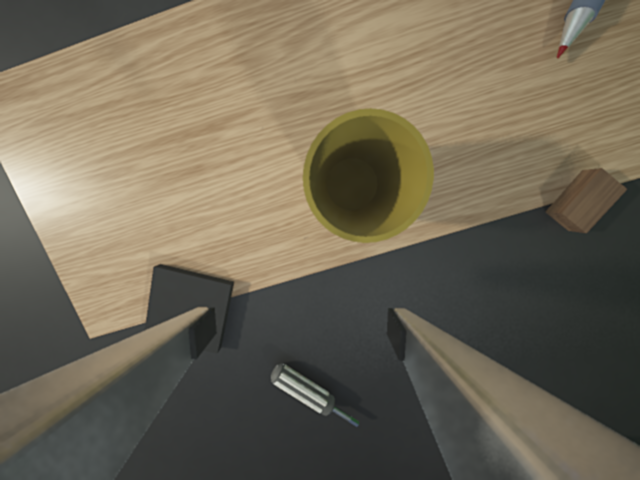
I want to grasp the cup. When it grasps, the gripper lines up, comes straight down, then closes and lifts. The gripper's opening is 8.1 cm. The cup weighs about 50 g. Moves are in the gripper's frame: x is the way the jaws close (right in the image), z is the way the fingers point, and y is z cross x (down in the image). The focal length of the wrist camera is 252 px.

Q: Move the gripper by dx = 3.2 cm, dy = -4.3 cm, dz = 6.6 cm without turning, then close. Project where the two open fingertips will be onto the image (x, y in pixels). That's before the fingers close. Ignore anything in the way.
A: (296, 217) and (412, 217)

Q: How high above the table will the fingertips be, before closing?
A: 3.9 cm

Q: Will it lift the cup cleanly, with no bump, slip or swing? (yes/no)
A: yes

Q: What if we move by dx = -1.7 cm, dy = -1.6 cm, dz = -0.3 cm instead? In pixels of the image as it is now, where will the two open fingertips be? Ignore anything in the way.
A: (173, 290) and (352, 291)

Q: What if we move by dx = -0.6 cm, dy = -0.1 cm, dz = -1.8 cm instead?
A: (181, 339) and (383, 340)

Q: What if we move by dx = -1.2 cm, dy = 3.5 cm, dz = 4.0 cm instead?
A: (227, 339) and (351, 340)

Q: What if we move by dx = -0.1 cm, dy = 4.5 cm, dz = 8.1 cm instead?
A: (259, 322) and (357, 322)

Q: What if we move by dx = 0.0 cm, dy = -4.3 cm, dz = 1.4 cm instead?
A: (221, 226) and (384, 226)

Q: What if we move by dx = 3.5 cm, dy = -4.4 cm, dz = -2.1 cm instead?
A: (279, 234) and (506, 235)
